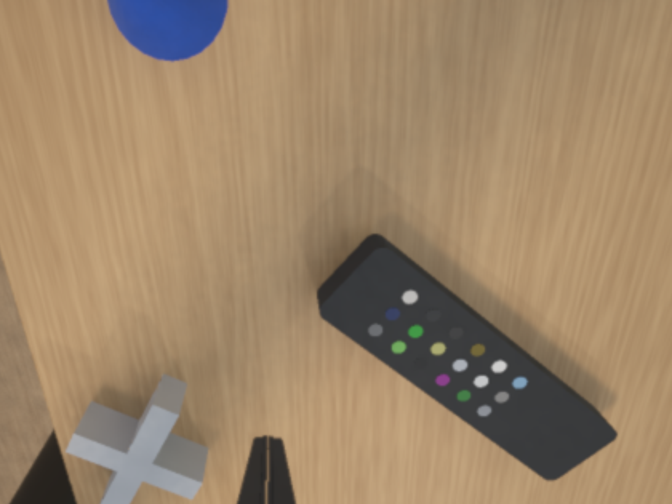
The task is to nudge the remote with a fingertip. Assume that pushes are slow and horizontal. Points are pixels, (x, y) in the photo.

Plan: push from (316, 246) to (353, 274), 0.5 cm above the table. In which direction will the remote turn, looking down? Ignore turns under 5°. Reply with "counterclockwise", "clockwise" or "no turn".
no turn
